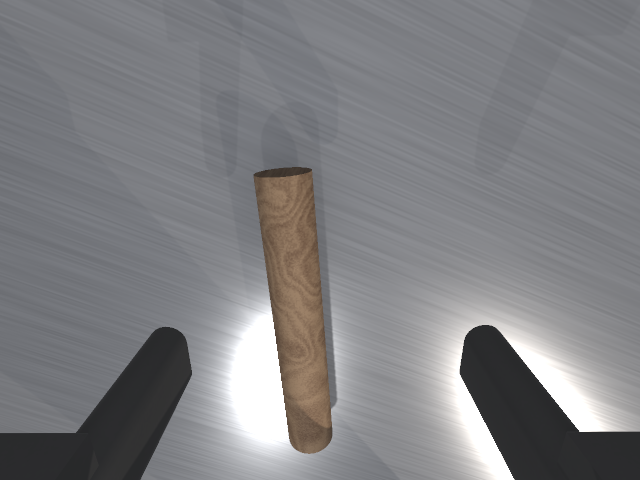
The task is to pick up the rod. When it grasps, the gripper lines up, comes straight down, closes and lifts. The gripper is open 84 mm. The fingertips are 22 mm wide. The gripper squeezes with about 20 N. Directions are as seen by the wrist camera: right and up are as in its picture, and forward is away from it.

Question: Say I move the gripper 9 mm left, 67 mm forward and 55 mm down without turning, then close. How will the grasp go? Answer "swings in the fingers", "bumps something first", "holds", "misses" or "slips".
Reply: holds
